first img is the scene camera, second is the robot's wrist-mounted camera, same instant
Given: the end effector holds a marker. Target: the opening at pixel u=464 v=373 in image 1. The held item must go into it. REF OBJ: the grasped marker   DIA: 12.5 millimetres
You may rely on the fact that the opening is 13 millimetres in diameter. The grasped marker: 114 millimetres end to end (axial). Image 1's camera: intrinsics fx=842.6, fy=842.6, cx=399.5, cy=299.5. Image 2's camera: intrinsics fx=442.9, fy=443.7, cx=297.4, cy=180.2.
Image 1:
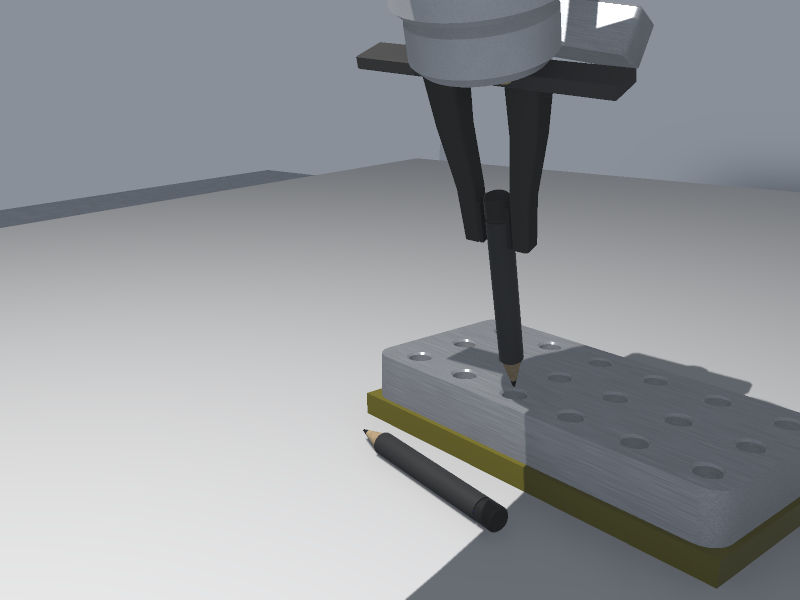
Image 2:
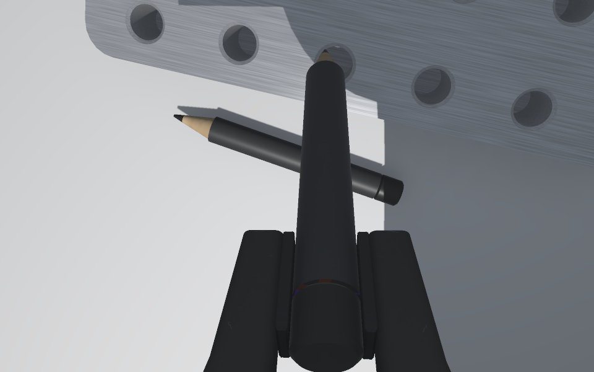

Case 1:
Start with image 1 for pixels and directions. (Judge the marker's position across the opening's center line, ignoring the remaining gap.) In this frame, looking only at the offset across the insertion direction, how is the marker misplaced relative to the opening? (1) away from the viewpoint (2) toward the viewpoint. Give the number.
2
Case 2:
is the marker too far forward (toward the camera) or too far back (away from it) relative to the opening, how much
too far forward, 18.5 mm
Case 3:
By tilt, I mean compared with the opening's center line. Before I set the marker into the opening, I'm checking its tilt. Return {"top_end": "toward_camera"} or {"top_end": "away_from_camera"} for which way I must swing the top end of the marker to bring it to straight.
{"top_end": "away_from_camera"}
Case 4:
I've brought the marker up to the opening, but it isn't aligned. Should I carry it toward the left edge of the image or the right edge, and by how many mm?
The left edge, 26.3 mm
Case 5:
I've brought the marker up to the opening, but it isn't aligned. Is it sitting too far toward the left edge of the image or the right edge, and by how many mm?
The right edge, 26.3 mm
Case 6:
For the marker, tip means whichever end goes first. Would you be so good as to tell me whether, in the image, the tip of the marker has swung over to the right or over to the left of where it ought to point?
It has swung 6° over to the right.
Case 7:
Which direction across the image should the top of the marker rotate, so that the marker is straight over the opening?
Right
